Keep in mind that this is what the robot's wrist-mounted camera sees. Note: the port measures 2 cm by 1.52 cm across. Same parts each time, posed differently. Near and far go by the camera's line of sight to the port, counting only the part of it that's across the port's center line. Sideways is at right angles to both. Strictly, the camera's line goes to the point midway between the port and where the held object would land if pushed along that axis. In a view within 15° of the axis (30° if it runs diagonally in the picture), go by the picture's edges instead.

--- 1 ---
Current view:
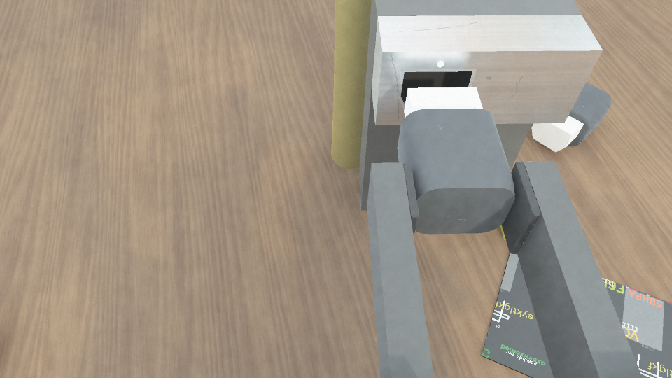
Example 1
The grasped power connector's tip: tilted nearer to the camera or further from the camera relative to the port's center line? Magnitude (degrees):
0 degrees
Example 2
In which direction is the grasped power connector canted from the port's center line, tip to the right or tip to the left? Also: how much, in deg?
0 degrees
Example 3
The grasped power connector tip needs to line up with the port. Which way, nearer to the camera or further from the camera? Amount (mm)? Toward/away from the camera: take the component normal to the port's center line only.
0 mm
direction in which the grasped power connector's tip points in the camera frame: [-0.02, -0.79, 0.62]

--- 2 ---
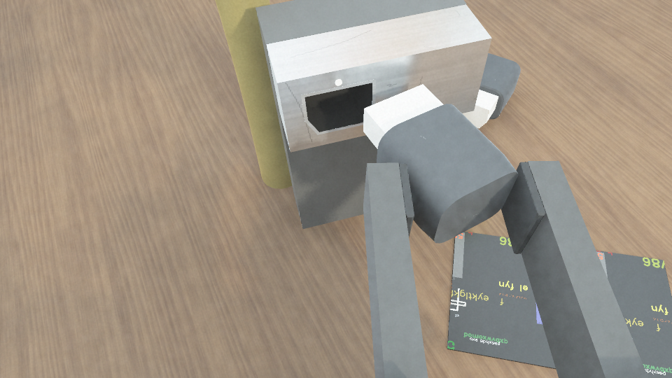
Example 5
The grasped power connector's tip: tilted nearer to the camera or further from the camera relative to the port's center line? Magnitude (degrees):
5 degrees nearer
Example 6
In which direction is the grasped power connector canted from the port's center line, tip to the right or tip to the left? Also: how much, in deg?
14 degrees left
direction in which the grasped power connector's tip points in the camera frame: [-0.49, -0.70, 0.53]

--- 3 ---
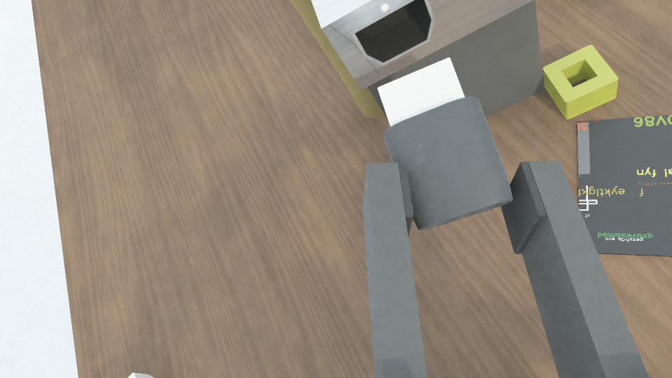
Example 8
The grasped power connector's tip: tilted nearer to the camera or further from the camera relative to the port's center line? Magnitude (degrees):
20 degrees nearer
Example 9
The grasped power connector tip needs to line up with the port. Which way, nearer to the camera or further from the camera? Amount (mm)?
4 mm nearer
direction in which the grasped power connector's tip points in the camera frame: [-0.29, -0.94, 0.18]

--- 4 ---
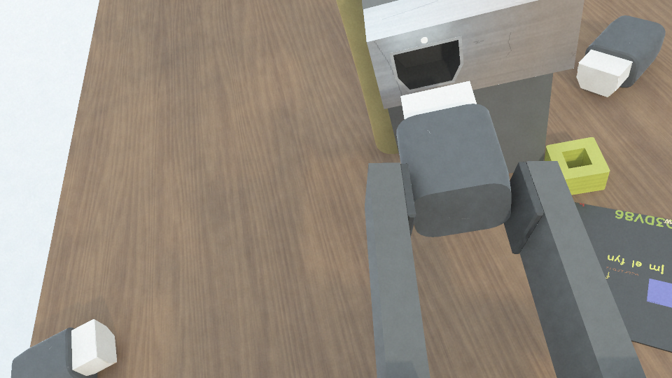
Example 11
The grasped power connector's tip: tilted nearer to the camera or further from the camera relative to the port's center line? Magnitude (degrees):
0 degrees
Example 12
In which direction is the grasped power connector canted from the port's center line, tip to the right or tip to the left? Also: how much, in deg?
0 degrees
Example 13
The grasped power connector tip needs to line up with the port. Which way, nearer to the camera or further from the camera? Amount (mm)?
0 mm
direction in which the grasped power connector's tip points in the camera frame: [-0.02, -0.79, 0.62]

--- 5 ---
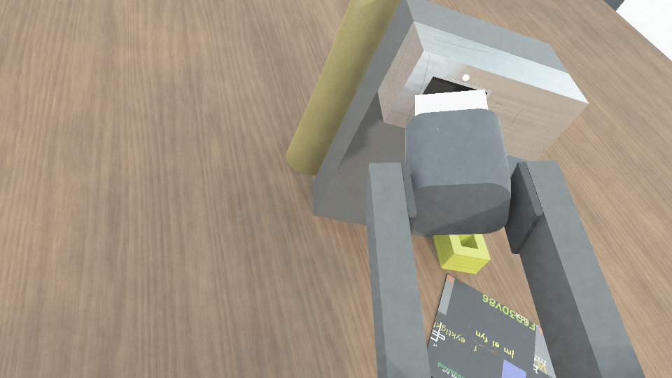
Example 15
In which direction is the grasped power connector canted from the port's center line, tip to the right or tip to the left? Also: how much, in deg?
9 degrees right
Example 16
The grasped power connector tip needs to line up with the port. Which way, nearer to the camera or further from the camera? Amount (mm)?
7 mm further
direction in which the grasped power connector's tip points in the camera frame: [0.10, -0.74, 0.66]

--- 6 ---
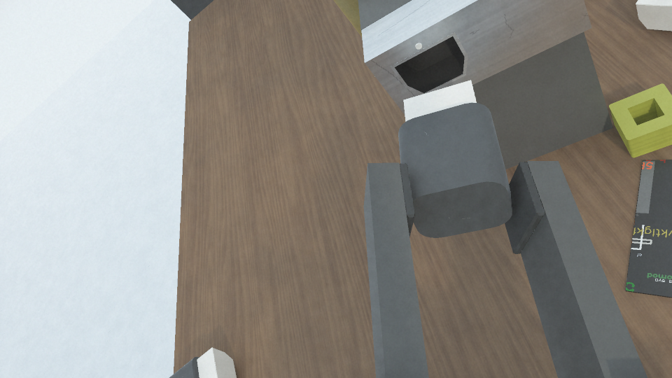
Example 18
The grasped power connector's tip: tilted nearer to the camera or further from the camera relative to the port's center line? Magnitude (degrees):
2 degrees further
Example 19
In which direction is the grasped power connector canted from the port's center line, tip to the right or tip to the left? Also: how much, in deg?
2 degrees right
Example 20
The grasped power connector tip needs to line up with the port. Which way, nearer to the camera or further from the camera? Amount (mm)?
0 mm
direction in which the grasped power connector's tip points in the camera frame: [0.03, -0.78, 0.63]

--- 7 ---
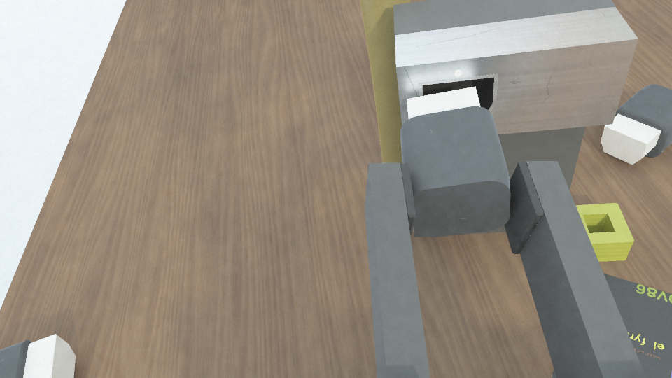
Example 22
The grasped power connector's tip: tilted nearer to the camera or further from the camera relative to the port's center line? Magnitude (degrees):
2 degrees nearer
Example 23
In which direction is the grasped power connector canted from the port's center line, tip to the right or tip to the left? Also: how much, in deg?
1 degree left
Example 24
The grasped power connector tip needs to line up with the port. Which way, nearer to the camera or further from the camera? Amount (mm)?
1 mm nearer
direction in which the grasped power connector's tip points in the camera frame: [0.04, -0.75, 0.67]
